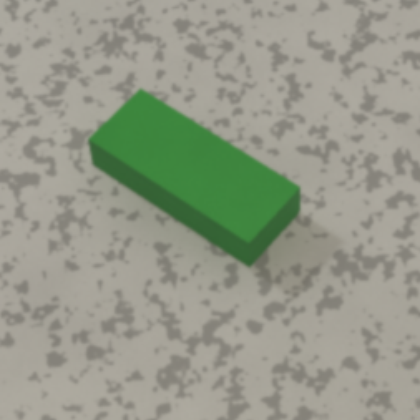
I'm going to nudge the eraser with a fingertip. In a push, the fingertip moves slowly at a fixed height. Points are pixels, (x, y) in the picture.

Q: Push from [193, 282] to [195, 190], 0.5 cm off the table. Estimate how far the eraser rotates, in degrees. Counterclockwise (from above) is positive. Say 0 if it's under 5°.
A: 21
